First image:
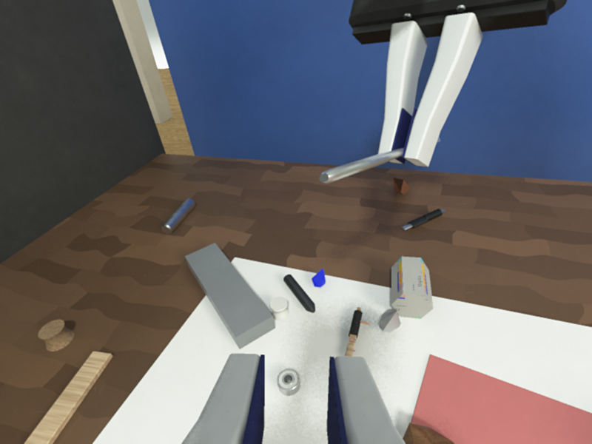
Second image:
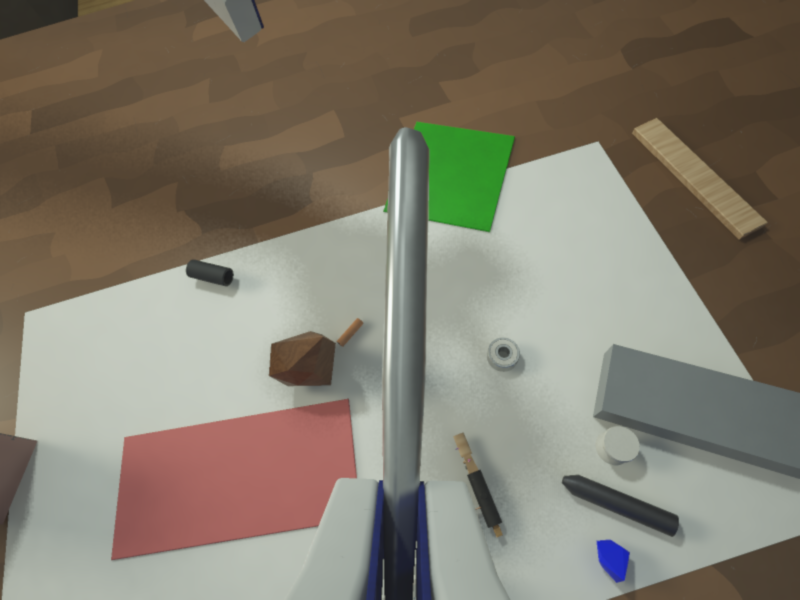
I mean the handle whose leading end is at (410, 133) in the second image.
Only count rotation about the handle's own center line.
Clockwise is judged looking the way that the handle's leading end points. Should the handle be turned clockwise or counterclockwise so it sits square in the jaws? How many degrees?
counterclockwise, 27°
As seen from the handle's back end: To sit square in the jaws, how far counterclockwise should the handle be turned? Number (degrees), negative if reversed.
27
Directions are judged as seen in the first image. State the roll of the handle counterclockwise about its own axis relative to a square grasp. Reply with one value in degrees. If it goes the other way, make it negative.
27
